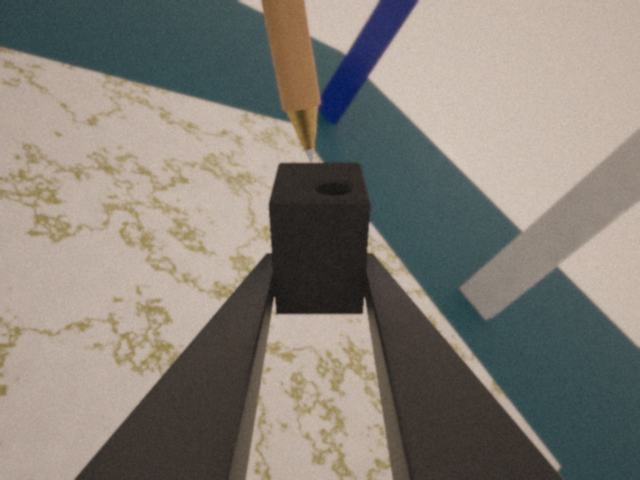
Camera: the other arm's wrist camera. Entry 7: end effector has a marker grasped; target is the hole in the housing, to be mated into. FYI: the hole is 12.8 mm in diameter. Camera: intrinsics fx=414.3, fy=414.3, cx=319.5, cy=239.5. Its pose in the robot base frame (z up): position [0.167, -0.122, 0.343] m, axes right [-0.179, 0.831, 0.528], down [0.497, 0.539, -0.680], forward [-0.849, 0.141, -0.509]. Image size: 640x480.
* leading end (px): (311, 161)
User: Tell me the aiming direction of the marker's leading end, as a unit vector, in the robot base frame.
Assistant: [0.03, 0.67, -0.74]
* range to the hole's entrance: 14.7 cm
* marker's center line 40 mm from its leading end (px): (286, 24)
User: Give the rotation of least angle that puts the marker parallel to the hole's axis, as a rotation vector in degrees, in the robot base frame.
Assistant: [-10, 1, 1]
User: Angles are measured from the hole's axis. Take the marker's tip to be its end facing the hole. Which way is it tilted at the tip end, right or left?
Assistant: right
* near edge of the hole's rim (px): (334, 194)
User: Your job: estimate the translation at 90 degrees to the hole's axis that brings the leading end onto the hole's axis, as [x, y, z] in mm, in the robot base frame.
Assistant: [-7.3, 5.3, 3.4]
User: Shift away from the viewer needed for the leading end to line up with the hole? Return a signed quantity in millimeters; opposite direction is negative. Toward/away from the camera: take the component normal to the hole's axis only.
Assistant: +6.1
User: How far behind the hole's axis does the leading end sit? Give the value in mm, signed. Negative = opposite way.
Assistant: -6.1
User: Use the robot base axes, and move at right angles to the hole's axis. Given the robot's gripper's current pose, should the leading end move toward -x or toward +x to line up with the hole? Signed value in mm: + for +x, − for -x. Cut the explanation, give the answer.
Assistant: -7.3
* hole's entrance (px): (333, 186)
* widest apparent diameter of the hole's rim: 36 px
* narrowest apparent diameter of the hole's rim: 14 px
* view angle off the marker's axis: 74.2°
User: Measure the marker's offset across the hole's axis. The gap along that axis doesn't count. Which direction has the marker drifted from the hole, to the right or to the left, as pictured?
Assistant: It has drifted to the left.
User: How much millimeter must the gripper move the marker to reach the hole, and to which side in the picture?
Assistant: 7.5 mm to the right
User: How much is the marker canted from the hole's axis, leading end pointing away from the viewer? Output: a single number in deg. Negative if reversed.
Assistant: -3.3
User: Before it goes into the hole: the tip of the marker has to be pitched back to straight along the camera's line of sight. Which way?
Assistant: Away from the lens
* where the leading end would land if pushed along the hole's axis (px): (311, 193)
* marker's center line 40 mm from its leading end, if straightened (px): (310, 22)
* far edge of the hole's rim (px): (333, 179)
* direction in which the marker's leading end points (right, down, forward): [0.16, 0.88, 0.45]
